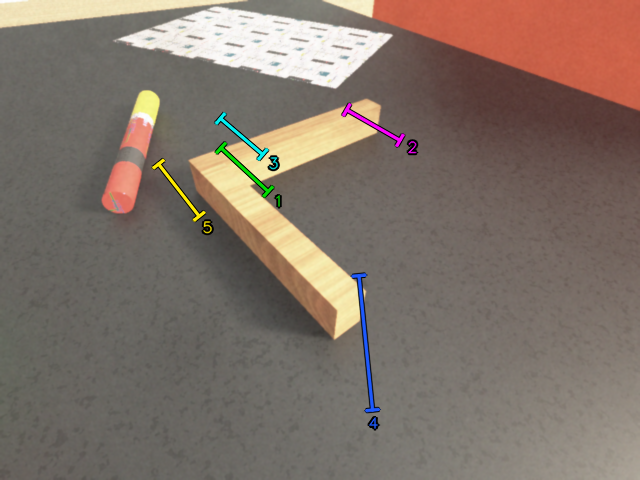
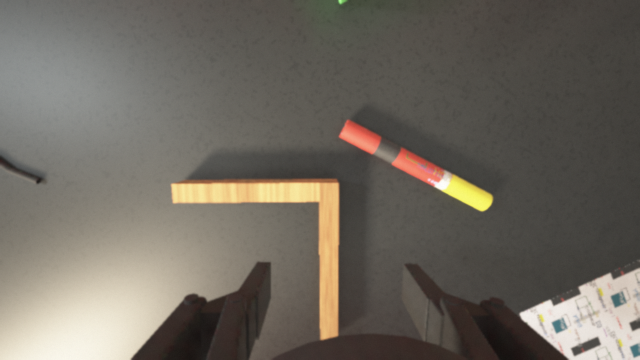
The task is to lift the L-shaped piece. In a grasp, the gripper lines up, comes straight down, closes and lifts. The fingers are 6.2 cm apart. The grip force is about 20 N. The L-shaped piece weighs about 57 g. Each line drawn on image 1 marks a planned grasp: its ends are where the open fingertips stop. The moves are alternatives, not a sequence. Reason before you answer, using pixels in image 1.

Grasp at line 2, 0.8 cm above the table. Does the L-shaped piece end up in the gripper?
Open fingertips: (346, 109) and (399, 140)
Way in: clear.
The fingers overlap it by 1.5 cm from their tips.
Width at the pads: 1.5 cm
Once gripped, the pads press on it head-on.
Weight: about 57 g
Center of mass: (287, 178), 10.5 cm horizontally from the middle of where it's gripped
The pads can hold that.
Answer: Yes.

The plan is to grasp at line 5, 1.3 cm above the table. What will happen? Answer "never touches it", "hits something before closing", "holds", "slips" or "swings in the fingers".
Open fingertips: (158, 164) and (199, 216)
Way in: clear.
Between the pads: nothing. They close 0.4 cm to the side of it.
Answer: never touches it

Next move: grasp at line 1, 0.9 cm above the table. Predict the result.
Open fingertips: (220, 147) and (268, 191)
Way in: clear.
The fingers overlap it by 1.4 cm from their tips.
Width at the pads: 1.5 cm
Once gripped, the pads press on it head-on.
Weight: about 57 g
Center of mass: (287, 178), 3.4 cm horizontally from the middle of where it's gripped
The pads can hold that.
Answer: It's held firmly, and lifts cleanly.
